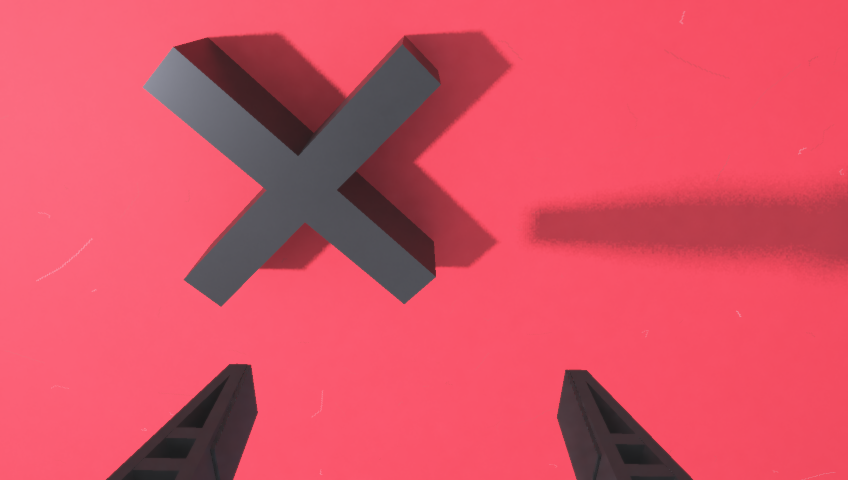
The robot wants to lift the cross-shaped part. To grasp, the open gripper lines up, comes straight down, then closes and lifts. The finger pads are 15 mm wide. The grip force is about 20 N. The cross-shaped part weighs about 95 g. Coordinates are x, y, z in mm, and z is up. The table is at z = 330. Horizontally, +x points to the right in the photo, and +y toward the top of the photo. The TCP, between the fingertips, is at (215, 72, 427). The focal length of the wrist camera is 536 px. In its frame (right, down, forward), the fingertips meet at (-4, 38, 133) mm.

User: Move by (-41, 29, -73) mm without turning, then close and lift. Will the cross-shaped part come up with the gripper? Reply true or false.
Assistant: true
